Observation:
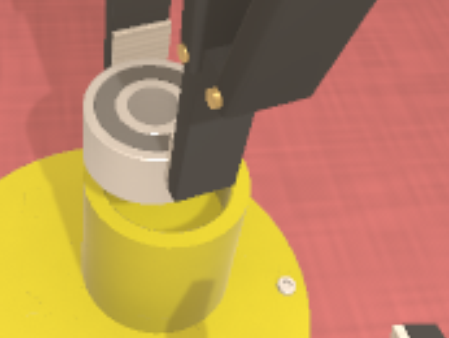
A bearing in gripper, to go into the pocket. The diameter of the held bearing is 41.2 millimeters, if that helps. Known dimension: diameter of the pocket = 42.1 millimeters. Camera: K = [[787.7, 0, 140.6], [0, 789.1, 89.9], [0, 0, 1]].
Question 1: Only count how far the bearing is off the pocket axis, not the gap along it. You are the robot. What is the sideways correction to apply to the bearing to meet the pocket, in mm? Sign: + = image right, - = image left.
+6.7 mm
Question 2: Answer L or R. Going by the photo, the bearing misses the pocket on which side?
L
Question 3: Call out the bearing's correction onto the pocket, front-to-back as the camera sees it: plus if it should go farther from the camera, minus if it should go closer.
+3.7 mm
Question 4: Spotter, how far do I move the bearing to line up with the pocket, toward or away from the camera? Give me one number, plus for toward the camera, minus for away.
-3.7 mm
